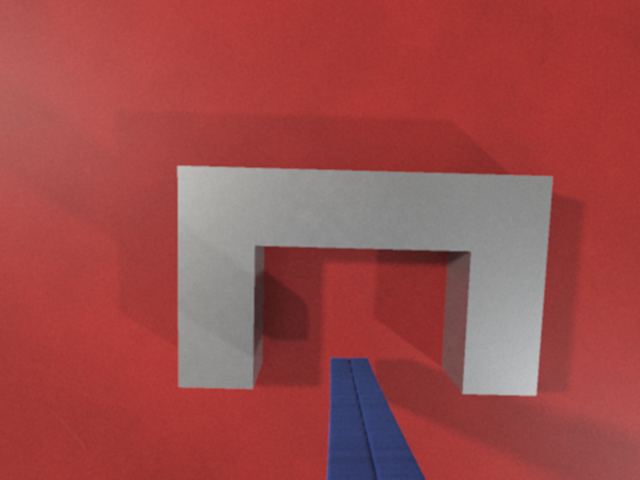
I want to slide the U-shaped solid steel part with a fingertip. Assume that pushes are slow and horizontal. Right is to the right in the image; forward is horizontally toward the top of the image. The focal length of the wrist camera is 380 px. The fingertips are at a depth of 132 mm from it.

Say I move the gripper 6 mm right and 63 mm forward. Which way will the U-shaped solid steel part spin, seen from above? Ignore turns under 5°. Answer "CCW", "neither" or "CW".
neither
